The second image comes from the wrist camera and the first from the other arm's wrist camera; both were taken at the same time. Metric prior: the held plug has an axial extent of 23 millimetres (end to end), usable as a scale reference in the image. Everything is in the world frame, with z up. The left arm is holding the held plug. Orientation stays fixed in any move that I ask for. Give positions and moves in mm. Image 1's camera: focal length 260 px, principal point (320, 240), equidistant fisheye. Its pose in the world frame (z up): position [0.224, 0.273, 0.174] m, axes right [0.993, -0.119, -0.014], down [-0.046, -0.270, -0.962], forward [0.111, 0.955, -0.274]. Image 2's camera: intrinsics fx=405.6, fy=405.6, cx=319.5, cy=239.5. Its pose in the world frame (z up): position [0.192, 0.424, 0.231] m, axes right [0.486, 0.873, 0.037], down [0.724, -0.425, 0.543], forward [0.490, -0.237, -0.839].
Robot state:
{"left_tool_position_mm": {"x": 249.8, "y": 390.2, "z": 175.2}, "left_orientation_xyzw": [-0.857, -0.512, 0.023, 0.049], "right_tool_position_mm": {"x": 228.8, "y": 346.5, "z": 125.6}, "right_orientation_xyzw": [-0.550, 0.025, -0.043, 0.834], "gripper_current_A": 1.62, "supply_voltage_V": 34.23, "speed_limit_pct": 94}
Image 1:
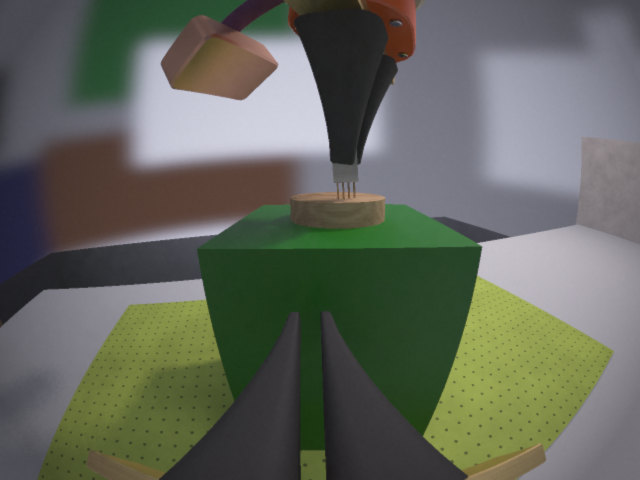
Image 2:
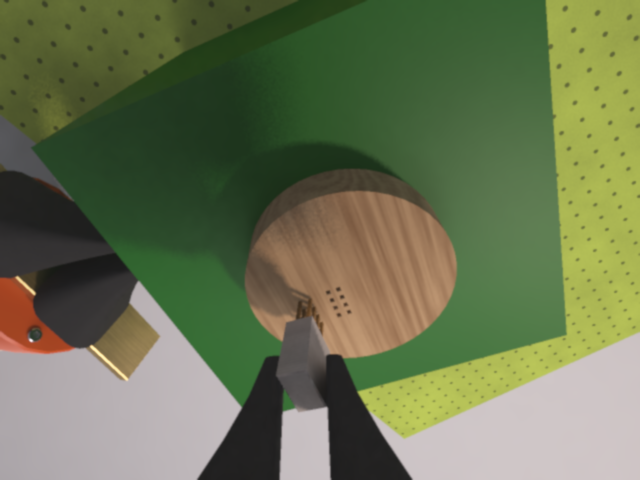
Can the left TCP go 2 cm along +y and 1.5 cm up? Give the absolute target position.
{"x": 249.8, "y": 410.2, "z": 190.2}
